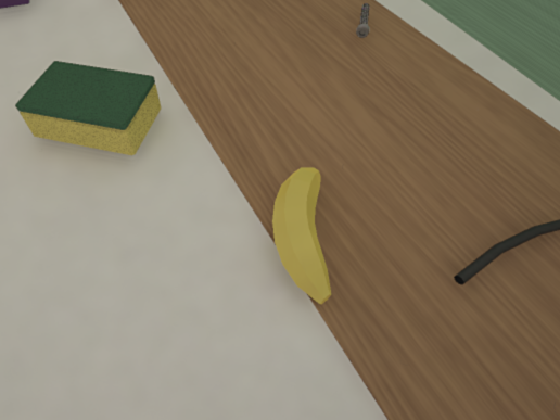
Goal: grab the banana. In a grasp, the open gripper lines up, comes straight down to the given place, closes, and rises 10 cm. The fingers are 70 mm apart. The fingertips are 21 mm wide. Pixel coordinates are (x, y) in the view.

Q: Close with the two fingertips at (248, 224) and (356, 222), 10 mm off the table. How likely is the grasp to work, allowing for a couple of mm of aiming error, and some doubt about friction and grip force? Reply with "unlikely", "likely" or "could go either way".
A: could go either way
